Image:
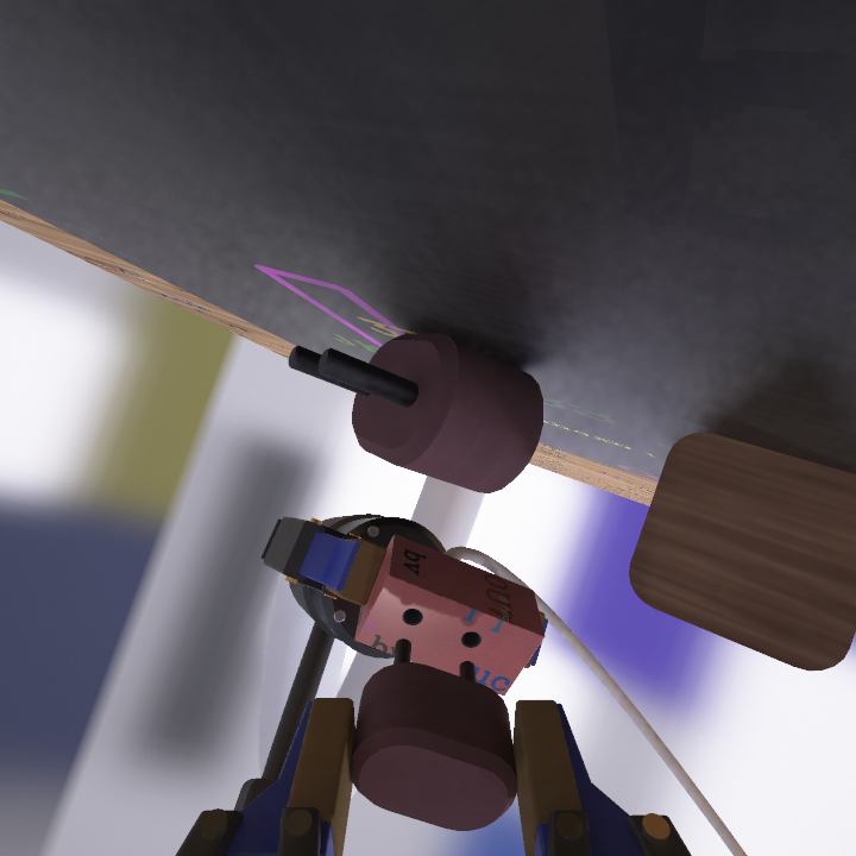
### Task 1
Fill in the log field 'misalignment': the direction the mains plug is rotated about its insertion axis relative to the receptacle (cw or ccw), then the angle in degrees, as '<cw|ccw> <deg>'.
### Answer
ccw 2

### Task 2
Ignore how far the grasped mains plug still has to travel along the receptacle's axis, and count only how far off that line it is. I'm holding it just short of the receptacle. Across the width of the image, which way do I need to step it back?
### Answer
To the right.

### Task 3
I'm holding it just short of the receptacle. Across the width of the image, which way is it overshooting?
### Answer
To the left.

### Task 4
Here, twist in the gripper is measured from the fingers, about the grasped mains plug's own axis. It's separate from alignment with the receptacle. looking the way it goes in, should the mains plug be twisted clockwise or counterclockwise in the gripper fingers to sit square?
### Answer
counterclockwise
